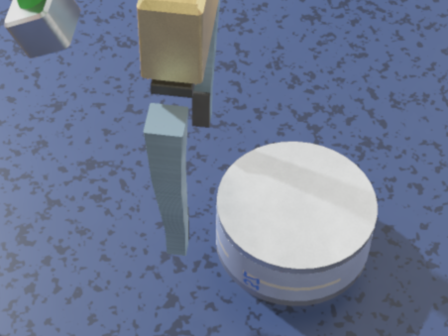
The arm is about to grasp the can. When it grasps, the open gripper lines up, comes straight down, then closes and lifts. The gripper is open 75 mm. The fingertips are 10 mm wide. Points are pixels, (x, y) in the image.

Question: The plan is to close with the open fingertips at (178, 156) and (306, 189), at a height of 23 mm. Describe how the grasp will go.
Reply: A finger hits the can on the way in.
